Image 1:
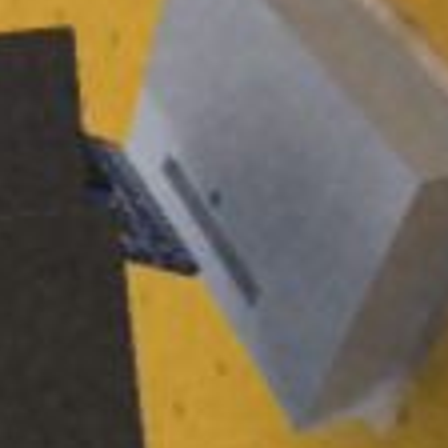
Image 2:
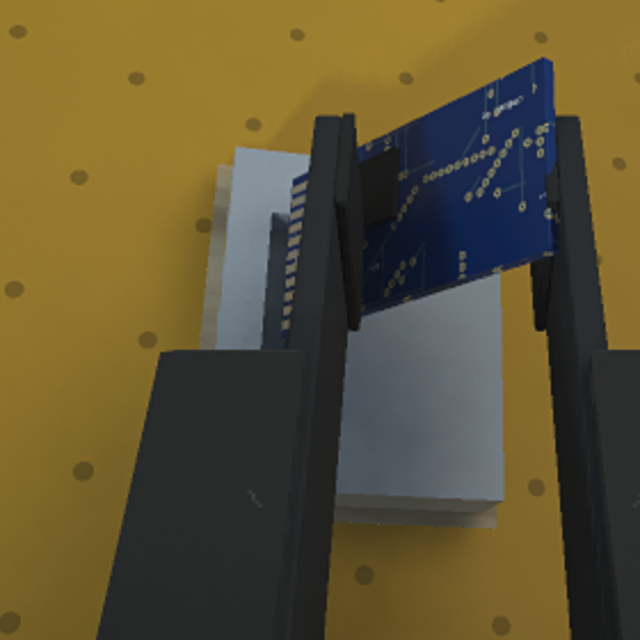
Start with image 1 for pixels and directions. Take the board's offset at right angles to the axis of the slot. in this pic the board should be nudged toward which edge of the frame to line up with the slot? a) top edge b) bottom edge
b
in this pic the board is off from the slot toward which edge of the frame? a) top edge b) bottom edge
a
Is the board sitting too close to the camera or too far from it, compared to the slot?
Too far
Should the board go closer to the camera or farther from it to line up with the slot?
Closer
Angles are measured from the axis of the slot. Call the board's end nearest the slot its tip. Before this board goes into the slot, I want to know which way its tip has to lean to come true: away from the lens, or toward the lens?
Toward the lens
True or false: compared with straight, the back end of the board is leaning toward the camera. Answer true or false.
true
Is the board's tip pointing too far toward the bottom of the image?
Yes
